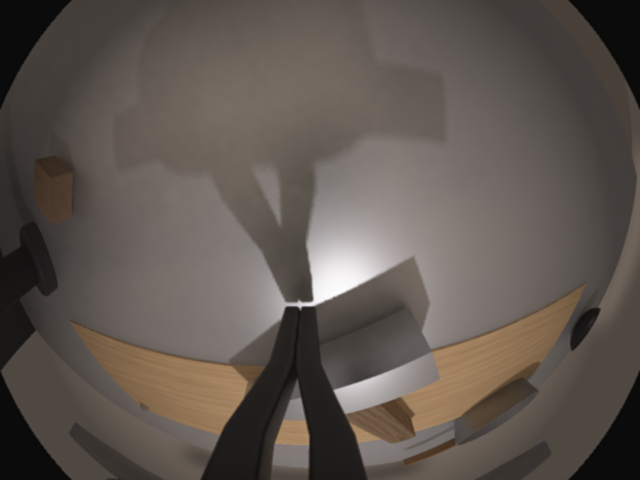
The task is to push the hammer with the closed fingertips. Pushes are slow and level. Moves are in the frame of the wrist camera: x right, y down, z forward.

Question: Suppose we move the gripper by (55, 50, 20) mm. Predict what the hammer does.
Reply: It slides, and turns clockwise by about 40° (seen from above).
